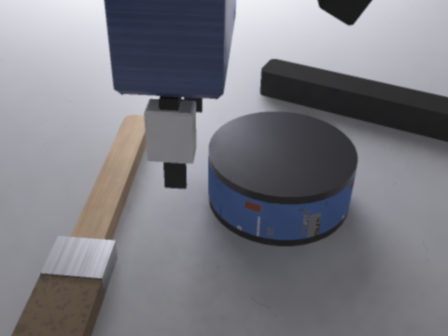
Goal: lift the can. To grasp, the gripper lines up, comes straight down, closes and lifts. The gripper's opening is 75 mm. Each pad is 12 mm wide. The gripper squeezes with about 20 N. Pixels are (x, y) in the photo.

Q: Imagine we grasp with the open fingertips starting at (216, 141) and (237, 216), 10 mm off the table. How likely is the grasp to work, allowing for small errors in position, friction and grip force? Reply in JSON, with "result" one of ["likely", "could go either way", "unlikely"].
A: {"result": "unlikely"}
